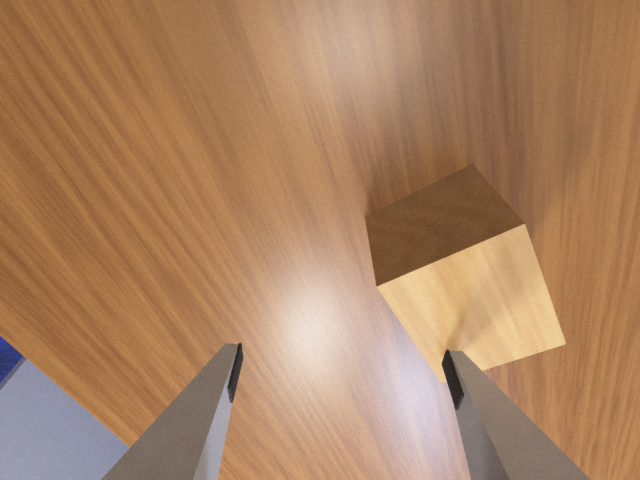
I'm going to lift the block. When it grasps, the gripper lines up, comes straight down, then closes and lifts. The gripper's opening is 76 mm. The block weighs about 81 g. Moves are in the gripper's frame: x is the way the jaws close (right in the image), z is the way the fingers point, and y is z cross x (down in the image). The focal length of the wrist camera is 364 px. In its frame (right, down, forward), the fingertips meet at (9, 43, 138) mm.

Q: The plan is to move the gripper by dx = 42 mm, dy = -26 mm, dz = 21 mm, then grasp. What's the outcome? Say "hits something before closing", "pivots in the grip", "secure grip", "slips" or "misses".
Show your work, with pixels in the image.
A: Open fingertips: (356, 265) and (552, 271)
Their height above the table: 26 mm
Way in: clear.
The fingers overlap it by 20 mm from their tips.
Width at the pads: 64 mm
Once gripped, the pads press on it about 15° from head-on.
Weight: about 81 g
Center of mass: (456, 275), 6 mm horizontally from the middle of where it's gripped
The pads can hold that.
Answer: secure grip

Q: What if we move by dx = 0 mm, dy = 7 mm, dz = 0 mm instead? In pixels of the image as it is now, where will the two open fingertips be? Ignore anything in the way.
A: (244, 361) and (439, 367)
